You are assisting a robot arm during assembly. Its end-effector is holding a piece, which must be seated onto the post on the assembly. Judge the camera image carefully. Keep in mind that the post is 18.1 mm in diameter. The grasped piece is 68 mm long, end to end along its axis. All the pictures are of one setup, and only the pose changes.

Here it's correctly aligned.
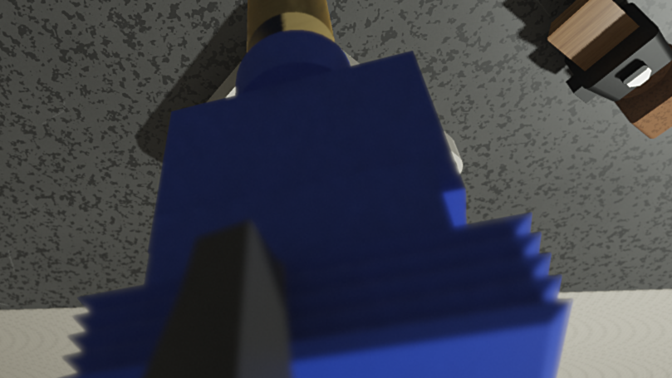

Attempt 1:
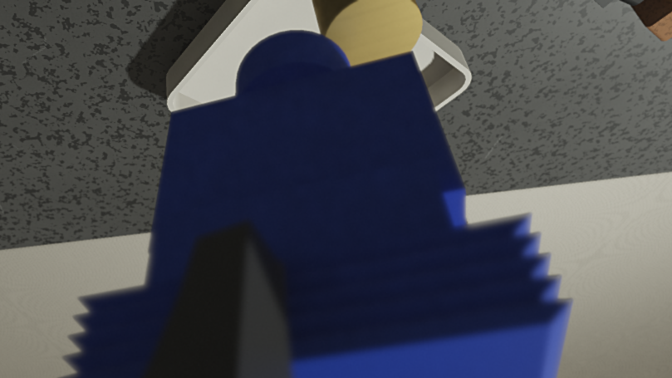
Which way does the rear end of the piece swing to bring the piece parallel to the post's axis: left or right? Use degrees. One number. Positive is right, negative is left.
2
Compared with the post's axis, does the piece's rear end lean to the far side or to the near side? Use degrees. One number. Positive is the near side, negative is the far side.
13
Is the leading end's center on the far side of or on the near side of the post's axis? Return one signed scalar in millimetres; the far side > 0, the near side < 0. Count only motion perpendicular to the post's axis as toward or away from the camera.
2
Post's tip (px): (372, 37)

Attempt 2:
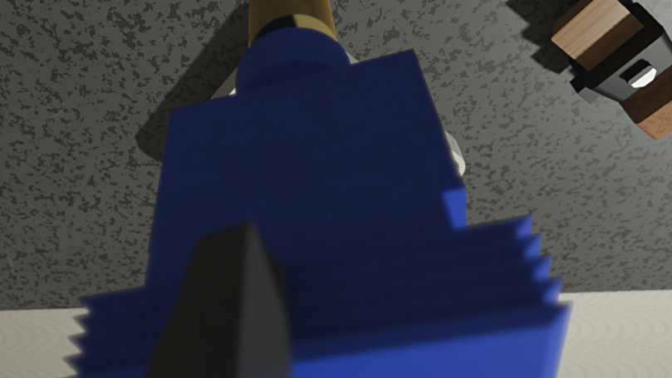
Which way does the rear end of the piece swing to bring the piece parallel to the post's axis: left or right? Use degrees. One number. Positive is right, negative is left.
0
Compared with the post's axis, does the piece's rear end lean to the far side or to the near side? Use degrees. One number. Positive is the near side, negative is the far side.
0
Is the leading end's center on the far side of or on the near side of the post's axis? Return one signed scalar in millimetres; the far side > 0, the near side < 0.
0
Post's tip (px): (293, 58)

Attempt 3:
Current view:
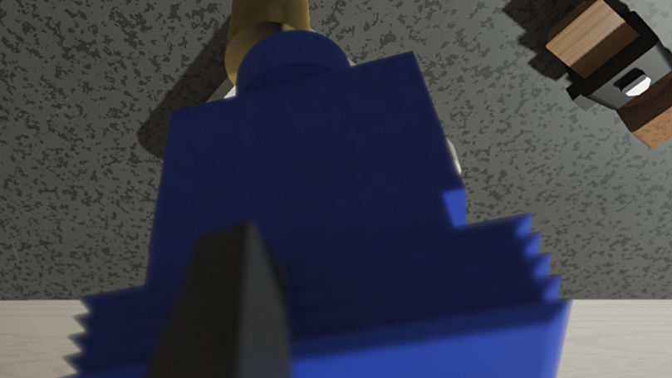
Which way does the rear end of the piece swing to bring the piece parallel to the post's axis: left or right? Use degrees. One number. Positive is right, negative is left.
-2
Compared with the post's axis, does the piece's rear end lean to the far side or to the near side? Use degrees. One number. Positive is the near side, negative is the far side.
0
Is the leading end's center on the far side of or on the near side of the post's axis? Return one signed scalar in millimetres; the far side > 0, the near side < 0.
-2
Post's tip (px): (268, 62)
